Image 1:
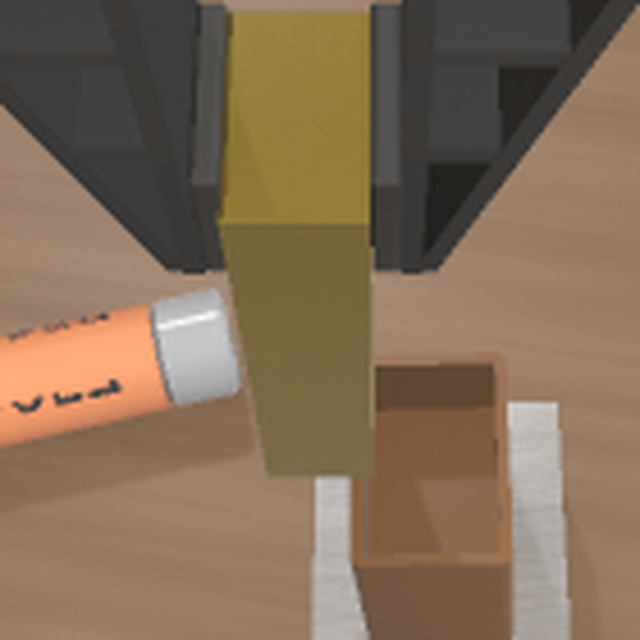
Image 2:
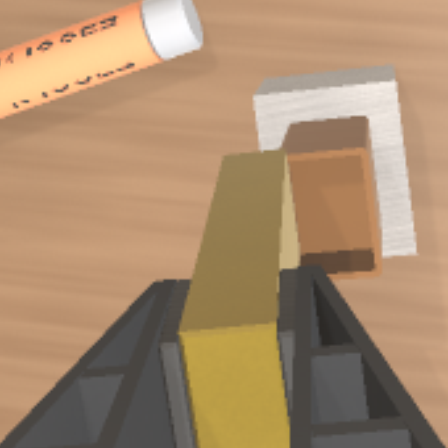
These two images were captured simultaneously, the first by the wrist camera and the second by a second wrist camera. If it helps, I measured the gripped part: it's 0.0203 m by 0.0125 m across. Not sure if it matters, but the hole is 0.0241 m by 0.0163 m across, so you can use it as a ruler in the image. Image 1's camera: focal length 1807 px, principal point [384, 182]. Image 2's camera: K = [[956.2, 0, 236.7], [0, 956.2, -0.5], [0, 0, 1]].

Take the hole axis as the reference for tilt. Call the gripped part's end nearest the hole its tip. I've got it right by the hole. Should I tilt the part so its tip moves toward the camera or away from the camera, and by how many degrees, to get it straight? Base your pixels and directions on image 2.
Tip away from the camera, 3°
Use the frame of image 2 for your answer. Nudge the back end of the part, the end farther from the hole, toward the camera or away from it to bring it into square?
Toward the camera
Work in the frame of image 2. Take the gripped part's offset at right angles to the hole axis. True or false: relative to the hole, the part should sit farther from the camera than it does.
True
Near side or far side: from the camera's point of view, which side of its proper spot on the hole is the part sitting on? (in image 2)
Near side
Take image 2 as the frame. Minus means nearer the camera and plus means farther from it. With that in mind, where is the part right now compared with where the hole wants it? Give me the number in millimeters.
-1.0 mm
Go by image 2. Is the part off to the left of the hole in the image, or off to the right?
It's off to the left.
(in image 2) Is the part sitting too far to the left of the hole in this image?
Yes
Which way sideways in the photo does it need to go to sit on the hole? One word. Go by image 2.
right
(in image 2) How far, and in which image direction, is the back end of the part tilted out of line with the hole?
5° to the right
